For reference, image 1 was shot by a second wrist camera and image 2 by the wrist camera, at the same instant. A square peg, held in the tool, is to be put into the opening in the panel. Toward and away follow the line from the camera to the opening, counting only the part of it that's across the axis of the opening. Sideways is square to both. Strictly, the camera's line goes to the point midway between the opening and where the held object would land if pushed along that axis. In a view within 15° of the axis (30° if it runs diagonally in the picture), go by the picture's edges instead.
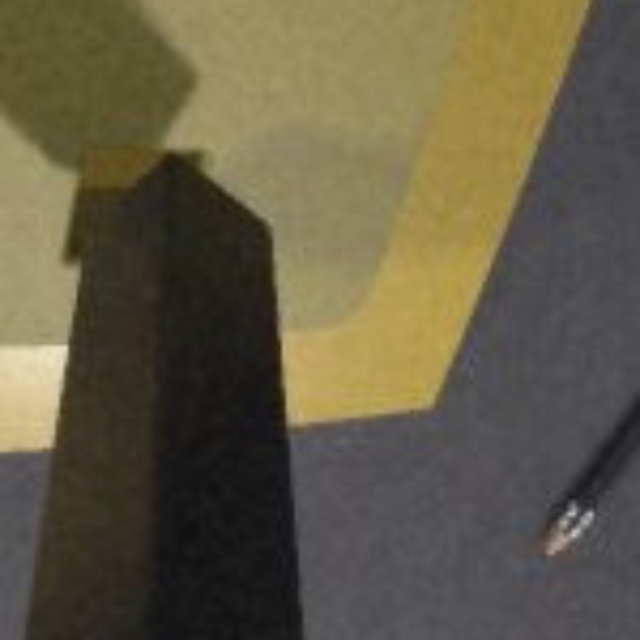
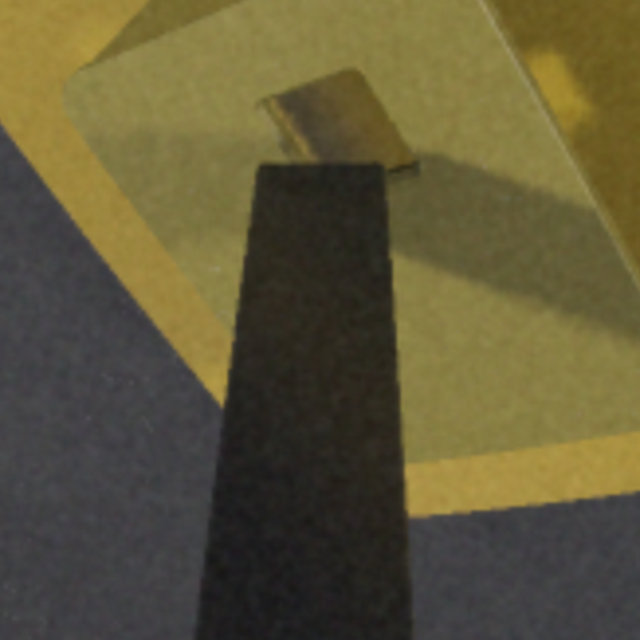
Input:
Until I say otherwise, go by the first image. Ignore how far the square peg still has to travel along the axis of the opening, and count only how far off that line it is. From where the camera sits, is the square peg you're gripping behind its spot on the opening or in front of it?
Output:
In front
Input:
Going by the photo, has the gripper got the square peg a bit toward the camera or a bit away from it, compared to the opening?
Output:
A bit toward the camera, 3.8 mm.
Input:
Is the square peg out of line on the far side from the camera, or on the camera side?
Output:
On the camera side, 3.8 mm.
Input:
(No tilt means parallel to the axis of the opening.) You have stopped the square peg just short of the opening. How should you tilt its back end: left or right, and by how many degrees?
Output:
Right, 17°
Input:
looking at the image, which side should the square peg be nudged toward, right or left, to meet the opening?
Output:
left
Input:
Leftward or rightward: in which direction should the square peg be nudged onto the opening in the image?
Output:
Leftward
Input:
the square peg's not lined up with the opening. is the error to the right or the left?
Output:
to the right
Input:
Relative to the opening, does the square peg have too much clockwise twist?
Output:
Yes.
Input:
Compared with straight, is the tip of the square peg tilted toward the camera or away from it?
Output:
The tip is tilted 14° away from the camera.
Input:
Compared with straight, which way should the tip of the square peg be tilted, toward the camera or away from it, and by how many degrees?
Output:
Toward the camera, 14°
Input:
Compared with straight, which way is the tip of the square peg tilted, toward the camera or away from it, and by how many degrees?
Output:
Away from the camera, 14°
